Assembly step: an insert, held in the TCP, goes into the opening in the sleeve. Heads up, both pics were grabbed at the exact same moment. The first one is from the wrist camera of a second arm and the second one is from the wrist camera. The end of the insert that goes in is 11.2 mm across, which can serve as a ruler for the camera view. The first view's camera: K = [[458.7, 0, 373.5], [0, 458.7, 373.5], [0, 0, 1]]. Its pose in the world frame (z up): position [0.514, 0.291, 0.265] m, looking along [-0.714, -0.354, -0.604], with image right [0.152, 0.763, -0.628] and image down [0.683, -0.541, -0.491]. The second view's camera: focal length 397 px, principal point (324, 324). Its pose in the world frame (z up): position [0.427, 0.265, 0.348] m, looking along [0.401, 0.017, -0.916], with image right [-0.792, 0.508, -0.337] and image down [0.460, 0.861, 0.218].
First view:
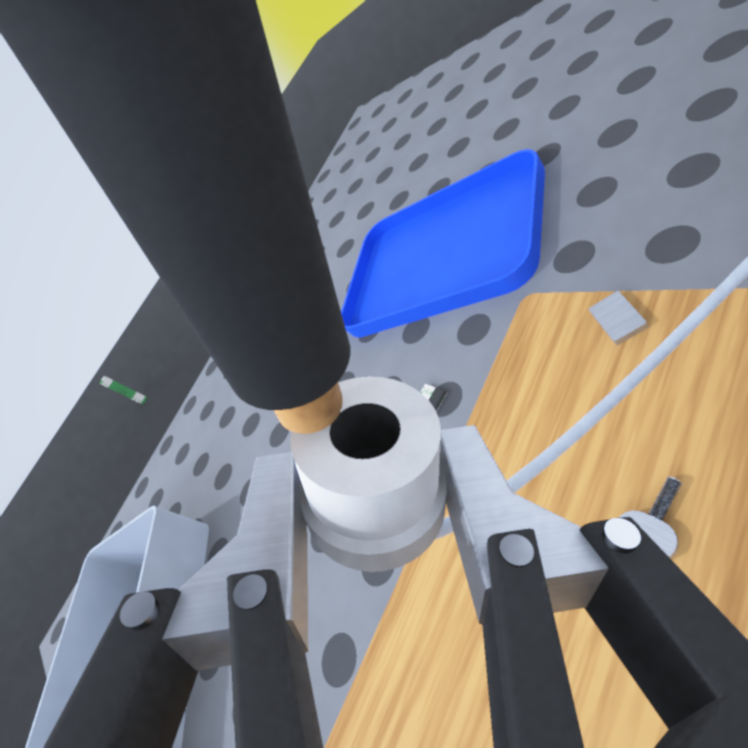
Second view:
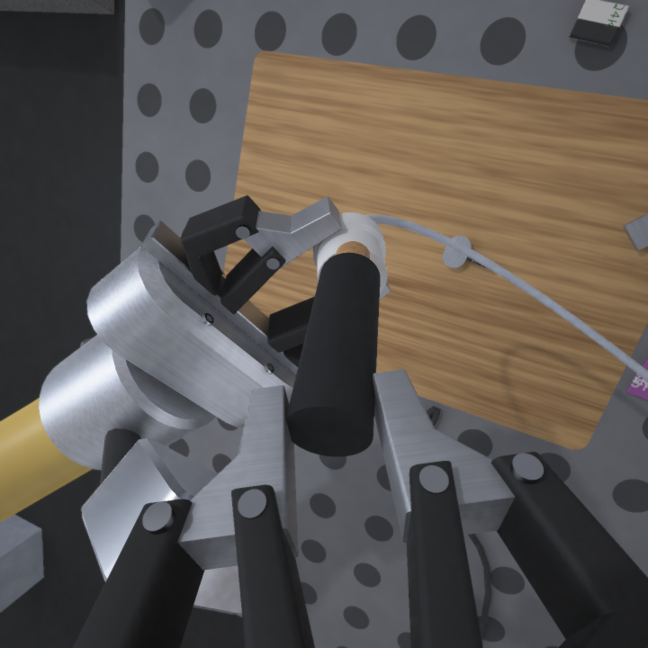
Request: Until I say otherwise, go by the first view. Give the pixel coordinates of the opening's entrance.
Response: (364, 429)
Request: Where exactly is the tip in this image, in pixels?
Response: (310, 406)
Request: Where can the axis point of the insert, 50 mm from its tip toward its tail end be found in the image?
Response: (158, 64)
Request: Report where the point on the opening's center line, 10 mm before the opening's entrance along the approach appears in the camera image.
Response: (358, 386)
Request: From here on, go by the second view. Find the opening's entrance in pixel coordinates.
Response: (352, 279)
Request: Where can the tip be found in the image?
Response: (353, 255)
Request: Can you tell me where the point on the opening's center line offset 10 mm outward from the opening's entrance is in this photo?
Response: (354, 297)
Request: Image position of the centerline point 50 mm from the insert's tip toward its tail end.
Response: (336, 373)
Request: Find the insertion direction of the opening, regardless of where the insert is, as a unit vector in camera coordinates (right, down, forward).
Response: [-0.02, -0.67, 0.74]
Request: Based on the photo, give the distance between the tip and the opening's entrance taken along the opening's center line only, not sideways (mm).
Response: 1.1 mm
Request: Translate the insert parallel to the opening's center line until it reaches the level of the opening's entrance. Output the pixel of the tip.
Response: (352, 253)
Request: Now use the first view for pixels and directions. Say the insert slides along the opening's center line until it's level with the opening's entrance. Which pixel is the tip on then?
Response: (311, 410)
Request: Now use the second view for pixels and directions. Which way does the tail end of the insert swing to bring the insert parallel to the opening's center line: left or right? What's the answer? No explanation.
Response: right
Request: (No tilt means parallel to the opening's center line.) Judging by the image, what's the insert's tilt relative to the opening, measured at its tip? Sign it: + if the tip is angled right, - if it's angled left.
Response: 8°
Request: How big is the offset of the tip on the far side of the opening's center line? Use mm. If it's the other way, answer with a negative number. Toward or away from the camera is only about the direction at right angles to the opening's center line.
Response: -10.1
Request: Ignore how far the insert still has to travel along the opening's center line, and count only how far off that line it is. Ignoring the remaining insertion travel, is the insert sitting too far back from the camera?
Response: No.
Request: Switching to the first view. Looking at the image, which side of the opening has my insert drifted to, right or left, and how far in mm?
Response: Left, 7.9 mm
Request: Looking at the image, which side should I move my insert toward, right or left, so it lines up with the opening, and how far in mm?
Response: Right, 7.9 mm
